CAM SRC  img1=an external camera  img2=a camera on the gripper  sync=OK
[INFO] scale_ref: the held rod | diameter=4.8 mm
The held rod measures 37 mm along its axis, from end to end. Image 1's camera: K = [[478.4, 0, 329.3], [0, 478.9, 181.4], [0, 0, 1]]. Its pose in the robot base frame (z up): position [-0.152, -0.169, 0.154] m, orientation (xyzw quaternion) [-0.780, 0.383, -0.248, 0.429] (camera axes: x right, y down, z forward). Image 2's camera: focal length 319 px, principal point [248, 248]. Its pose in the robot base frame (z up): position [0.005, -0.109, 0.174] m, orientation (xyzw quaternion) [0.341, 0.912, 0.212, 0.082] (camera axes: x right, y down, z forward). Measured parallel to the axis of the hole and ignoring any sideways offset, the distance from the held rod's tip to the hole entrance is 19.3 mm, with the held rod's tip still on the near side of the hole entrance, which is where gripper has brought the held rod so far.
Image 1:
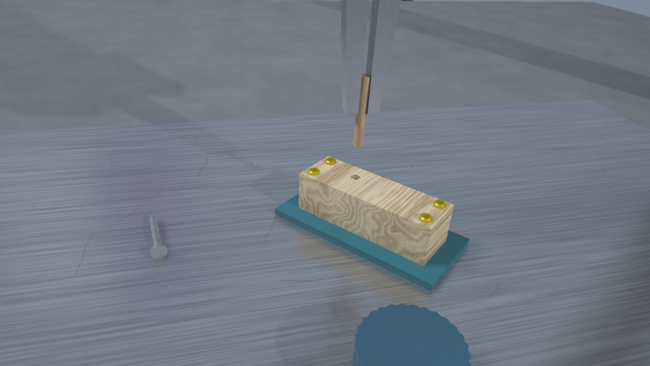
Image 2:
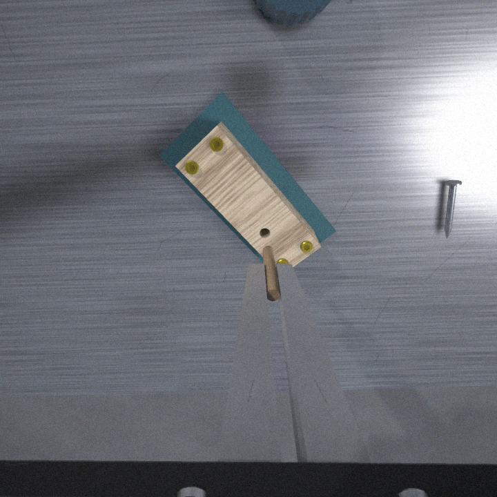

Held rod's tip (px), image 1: [357, 144]
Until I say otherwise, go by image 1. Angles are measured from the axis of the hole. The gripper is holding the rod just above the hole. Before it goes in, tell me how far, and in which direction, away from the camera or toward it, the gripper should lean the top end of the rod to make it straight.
2 degrees, away from the camera
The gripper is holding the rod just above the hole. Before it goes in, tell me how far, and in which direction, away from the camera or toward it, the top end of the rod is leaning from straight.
2 degrees, toward the camera
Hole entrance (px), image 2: [264, 233]
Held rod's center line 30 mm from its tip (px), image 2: [271, 284]
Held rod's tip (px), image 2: [267, 250]
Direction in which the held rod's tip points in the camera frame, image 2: [0.01, -0.41, 0.91]
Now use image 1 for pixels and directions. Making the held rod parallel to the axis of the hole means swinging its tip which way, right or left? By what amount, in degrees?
Right, 1 deg
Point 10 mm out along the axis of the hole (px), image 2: [265, 241]
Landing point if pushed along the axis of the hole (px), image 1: [354, 176]
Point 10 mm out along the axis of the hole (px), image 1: [357, 160]
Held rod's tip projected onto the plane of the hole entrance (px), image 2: [265, 233]
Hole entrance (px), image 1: [355, 176]
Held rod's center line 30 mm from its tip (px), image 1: [363, 89]
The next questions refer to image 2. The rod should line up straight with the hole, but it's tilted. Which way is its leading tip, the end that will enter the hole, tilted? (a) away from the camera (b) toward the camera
a
